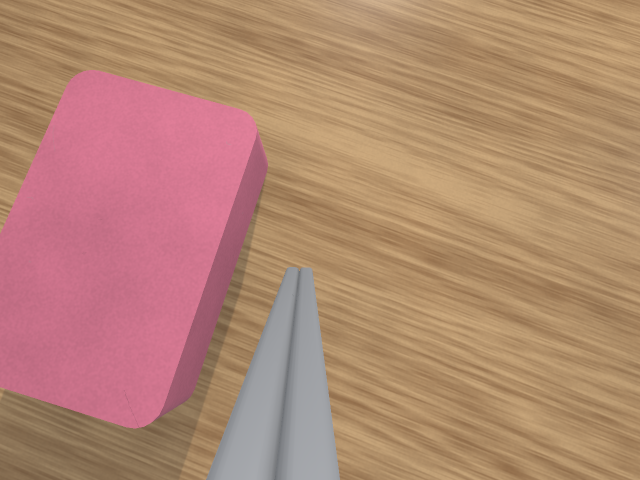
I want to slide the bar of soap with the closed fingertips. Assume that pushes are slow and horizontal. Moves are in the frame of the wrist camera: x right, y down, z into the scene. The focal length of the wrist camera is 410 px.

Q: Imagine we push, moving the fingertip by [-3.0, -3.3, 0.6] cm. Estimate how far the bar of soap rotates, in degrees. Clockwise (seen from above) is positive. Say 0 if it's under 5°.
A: -26
